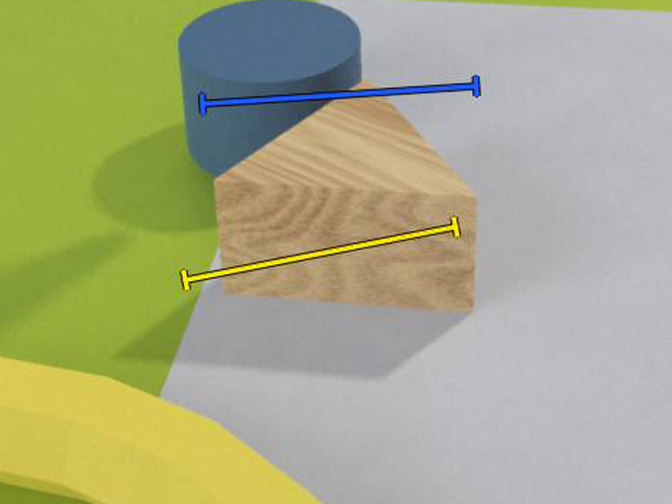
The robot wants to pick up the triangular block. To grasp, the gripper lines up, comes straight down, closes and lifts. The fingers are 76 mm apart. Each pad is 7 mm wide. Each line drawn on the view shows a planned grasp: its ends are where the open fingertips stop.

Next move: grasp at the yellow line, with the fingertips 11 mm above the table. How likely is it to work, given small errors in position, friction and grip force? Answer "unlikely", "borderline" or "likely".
likely
